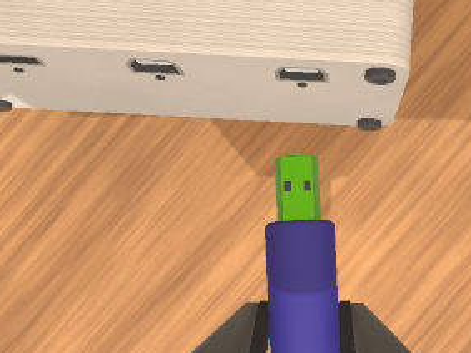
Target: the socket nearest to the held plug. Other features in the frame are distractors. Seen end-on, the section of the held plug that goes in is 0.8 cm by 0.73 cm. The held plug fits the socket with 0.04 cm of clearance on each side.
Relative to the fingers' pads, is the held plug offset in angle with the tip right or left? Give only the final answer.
Left

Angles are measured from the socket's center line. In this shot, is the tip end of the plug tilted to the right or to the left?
It's tilted to the left.

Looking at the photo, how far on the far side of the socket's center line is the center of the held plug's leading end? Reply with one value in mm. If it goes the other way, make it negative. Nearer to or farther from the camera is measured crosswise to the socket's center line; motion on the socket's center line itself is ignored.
-7.9

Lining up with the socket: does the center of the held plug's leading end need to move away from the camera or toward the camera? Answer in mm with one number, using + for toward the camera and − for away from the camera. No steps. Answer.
-7.9

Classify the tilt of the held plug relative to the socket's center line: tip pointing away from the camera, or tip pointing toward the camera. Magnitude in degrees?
0.2 degrees away

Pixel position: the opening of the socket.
[301, 74]

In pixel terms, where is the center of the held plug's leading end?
[296, 158]

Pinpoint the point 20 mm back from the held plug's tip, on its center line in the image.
[301, 266]

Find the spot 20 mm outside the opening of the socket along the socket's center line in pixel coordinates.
[295, 177]

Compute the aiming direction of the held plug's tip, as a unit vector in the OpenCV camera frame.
[-0.05, -1.00, 0.03]

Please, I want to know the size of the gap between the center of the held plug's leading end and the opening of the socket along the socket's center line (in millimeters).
17.8

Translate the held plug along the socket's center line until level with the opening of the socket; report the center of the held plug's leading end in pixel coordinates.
[301, 62]
